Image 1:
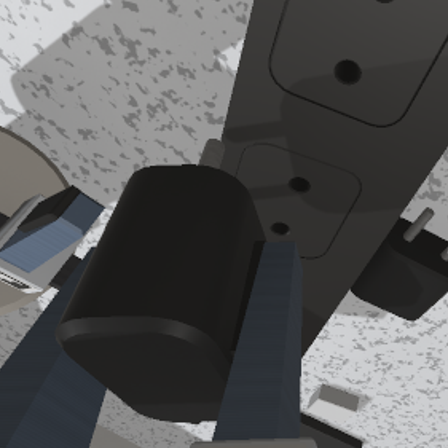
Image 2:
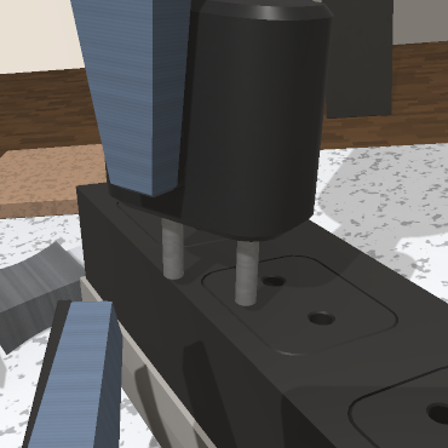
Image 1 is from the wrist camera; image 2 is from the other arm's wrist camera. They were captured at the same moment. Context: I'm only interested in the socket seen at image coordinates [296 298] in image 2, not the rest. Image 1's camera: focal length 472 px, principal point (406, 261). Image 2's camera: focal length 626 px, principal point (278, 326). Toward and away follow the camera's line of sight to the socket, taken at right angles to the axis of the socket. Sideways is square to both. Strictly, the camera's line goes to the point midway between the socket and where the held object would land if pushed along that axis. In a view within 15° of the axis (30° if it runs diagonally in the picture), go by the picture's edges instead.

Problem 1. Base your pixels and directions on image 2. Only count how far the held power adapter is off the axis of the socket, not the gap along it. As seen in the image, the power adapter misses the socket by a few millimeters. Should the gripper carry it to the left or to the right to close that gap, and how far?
To the right, 19.1 mm
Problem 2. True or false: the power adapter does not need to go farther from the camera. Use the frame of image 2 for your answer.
False
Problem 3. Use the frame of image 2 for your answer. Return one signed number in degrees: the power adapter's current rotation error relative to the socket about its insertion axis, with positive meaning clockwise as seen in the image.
-26
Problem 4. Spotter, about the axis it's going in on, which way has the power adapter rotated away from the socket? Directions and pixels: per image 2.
Counterclockwise
